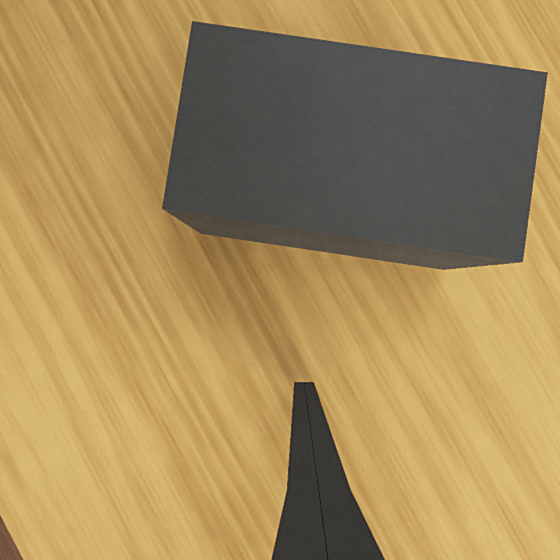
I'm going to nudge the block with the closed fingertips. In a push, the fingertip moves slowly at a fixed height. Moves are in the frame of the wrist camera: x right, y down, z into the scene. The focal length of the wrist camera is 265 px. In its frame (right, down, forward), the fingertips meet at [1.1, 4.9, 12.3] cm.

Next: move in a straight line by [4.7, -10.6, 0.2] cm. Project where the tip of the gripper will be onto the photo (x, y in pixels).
[402, 158]

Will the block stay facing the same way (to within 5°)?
No.

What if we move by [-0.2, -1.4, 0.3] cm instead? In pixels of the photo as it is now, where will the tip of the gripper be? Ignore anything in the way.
[298, 353]
